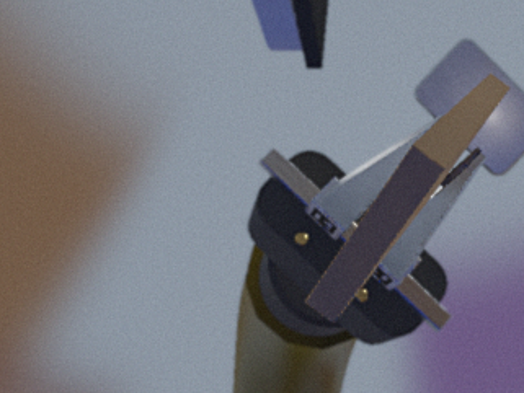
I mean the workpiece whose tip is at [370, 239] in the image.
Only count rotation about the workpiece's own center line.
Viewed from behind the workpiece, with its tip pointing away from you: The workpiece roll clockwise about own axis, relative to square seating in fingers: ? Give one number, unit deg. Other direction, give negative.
+8
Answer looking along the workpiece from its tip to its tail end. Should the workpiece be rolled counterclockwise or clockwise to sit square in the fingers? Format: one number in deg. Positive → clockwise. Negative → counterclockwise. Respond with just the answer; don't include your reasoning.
+8
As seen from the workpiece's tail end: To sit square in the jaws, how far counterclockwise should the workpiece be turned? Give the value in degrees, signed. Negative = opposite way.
+8
